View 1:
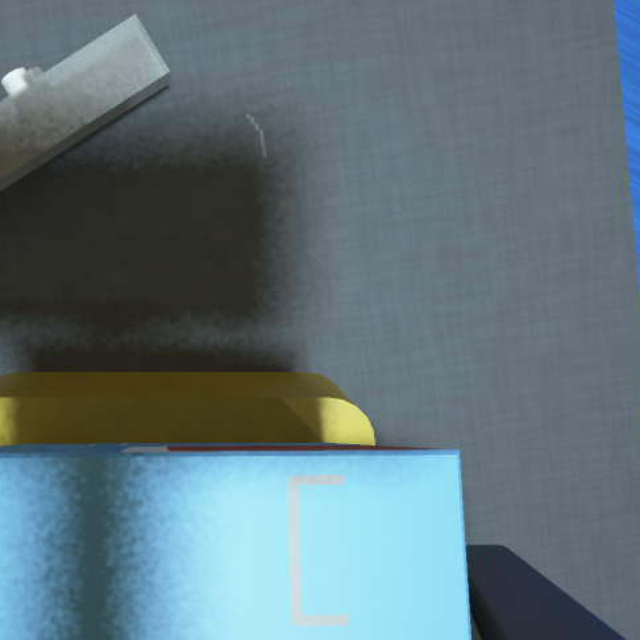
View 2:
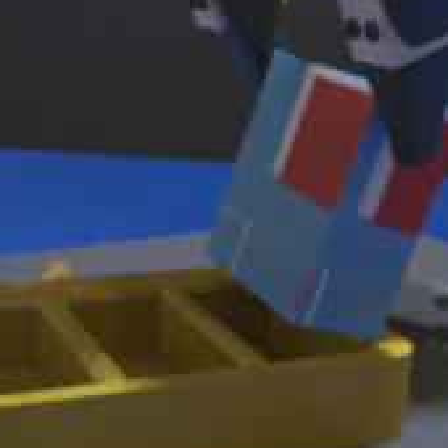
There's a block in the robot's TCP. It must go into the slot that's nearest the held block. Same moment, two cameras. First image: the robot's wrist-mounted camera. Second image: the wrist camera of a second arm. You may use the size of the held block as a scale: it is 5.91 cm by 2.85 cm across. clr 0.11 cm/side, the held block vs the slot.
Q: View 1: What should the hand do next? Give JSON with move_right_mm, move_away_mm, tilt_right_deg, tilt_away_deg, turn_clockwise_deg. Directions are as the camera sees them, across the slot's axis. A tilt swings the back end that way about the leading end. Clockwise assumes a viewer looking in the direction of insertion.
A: {"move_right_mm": 1.5, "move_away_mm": 4.5, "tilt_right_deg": -2, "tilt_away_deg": 16, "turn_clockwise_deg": 0}

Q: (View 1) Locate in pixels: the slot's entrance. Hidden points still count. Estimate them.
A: (182, 528)

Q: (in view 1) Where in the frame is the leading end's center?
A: (175, 517)

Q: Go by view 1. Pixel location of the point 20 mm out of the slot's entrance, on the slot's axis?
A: (182, 576)

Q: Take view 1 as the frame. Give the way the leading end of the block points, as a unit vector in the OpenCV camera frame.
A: [-0.04, 0.15, 0.99]

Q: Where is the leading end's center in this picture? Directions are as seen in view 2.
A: (285, 295)

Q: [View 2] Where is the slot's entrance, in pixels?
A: (272, 315)

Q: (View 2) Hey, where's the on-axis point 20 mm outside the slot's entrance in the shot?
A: (277, 249)

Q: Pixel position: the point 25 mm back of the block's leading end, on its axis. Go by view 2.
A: (315, 215)

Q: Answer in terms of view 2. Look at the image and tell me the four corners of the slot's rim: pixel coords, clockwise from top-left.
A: (184, 287), (272, 279), (374, 347), (272, 359)

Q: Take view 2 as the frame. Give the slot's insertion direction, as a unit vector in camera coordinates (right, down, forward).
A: [-0.05, 0.95, 0.31]

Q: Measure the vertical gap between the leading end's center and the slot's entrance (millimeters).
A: 5.1

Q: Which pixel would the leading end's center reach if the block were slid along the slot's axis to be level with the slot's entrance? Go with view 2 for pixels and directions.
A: (284, 312)

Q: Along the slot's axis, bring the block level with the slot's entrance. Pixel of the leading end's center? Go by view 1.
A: (175, 507)

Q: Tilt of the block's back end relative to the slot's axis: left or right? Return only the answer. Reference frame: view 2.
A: Right

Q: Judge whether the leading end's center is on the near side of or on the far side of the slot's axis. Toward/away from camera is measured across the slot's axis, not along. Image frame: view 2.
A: Far side

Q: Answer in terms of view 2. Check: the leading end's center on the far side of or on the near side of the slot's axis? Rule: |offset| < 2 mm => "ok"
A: Far side

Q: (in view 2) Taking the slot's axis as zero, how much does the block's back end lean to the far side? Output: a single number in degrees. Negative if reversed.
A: 6

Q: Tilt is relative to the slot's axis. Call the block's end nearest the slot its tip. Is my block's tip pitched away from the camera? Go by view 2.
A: No.
